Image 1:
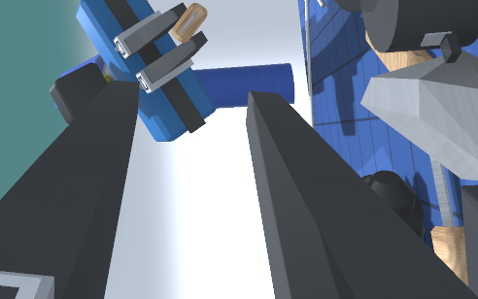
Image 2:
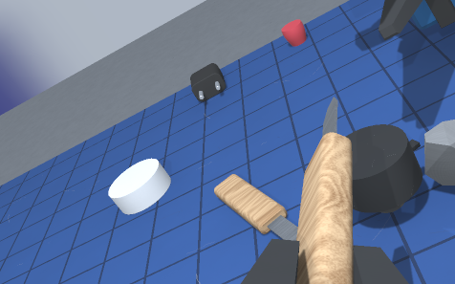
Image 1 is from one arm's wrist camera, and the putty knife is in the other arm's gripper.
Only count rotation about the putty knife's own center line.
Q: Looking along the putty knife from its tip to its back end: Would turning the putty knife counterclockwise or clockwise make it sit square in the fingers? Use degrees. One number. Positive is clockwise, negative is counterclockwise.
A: 19
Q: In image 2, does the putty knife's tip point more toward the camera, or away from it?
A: away
